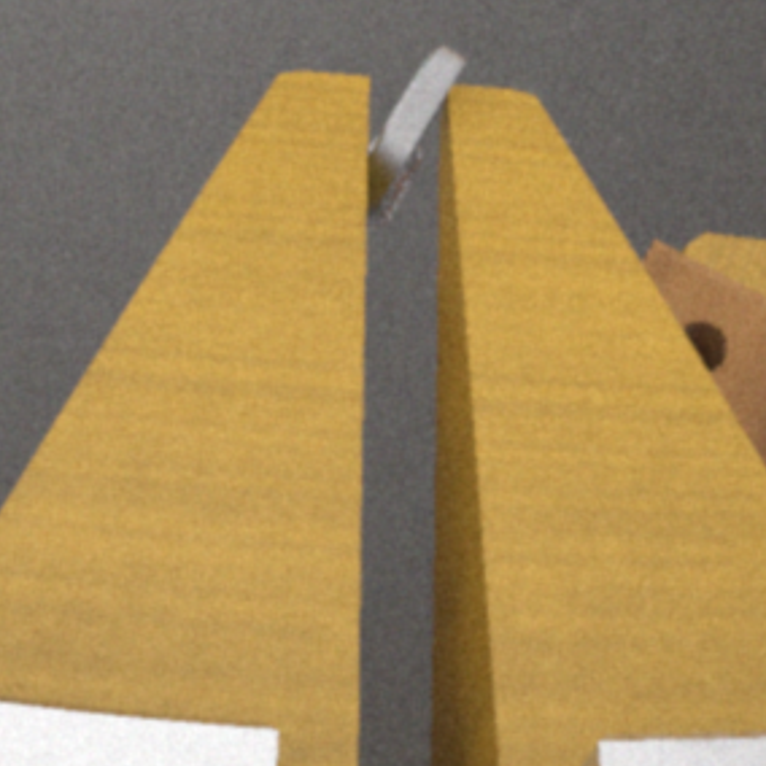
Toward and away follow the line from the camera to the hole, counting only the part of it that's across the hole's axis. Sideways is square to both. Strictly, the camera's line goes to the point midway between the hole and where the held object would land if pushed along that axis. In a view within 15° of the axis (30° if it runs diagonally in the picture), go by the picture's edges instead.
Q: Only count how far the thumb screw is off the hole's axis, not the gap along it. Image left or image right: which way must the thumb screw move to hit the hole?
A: Image right

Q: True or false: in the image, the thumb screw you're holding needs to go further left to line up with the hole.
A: False

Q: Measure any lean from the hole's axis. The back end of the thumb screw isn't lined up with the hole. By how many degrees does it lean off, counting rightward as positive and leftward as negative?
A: +8°

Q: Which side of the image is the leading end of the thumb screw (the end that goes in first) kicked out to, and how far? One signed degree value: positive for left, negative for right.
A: 8°

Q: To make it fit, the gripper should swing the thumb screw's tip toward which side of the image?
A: Right
